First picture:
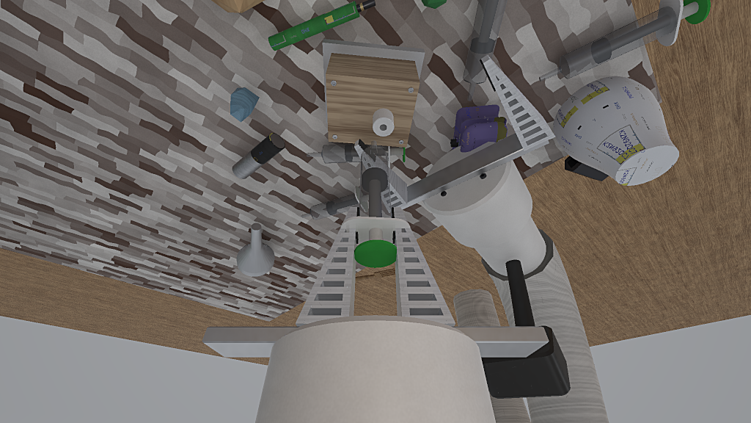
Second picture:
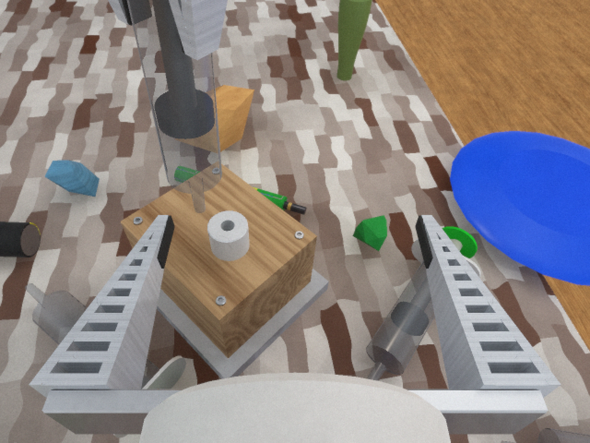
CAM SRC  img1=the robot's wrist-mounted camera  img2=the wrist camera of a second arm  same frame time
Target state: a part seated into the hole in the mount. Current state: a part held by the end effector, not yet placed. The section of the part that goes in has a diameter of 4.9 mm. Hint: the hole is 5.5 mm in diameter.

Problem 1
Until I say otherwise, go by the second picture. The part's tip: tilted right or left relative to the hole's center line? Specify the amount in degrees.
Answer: left, 2°

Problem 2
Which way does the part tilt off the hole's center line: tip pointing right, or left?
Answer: left
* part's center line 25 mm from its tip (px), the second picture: (192,159)
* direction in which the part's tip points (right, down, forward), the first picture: [-0.02, -0.73, 0.69]
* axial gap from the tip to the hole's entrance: 10.1 mm

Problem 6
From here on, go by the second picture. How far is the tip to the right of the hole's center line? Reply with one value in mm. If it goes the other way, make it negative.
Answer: -9.3

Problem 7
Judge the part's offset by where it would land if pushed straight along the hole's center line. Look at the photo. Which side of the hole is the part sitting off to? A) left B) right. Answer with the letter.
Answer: A
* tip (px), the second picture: (200,209)
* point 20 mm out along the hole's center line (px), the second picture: (223,190)
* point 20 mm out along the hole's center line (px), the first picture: (383,143)
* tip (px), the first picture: (373,142)
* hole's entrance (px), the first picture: (383,127)
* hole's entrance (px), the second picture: (227,225)
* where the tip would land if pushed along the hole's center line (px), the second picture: (203,226)
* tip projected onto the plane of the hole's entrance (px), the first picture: (373,134)
